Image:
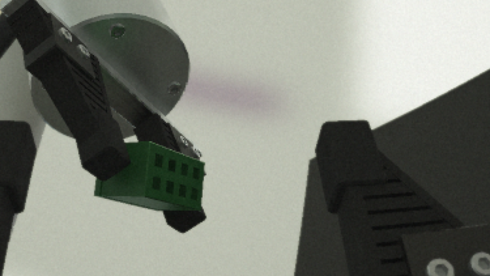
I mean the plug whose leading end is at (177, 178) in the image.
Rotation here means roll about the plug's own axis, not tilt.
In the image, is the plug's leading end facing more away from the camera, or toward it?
Toward
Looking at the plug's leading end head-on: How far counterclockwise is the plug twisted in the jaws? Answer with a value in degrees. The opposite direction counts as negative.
14
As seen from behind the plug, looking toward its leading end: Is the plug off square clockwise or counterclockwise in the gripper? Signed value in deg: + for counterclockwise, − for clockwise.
-14
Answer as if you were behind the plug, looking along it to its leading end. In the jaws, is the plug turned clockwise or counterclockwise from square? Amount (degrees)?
14° clockwise
